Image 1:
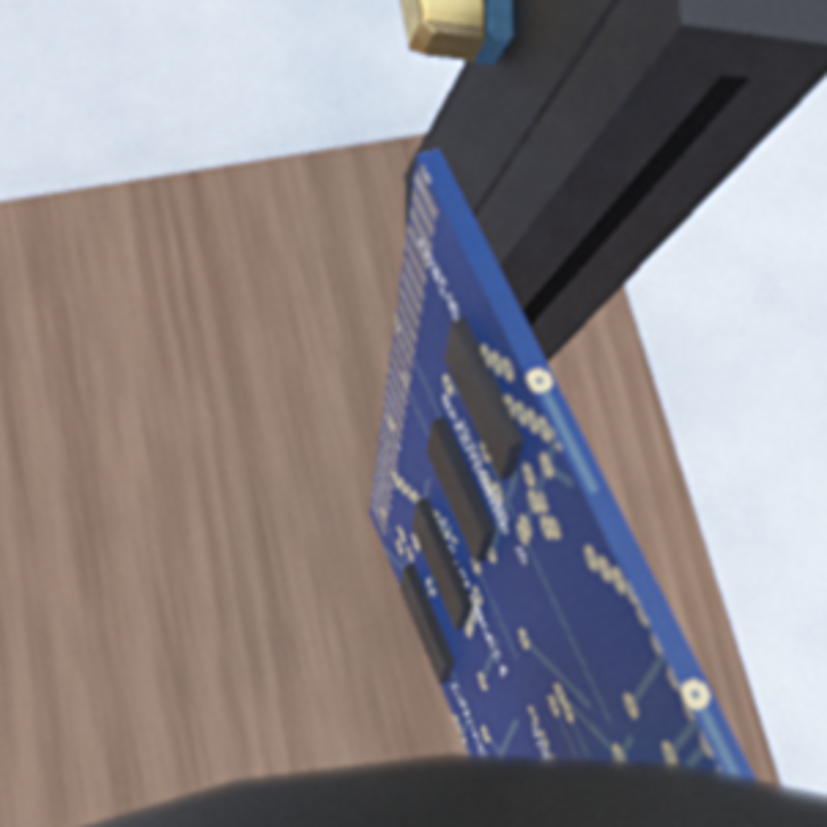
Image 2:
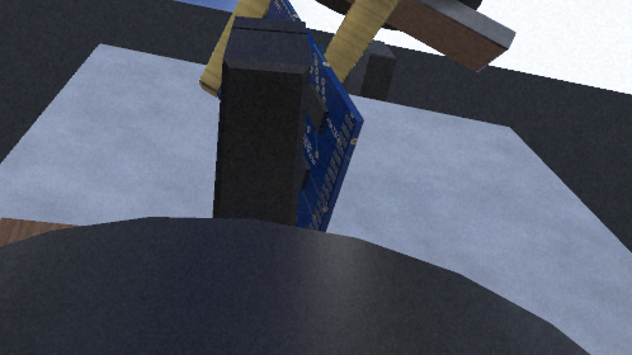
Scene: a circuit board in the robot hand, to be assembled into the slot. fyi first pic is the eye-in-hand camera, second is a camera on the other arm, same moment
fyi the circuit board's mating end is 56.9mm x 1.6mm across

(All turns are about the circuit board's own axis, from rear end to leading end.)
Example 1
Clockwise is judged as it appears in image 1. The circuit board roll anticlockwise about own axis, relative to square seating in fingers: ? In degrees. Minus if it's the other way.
-14
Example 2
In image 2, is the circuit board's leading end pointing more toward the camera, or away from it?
toward
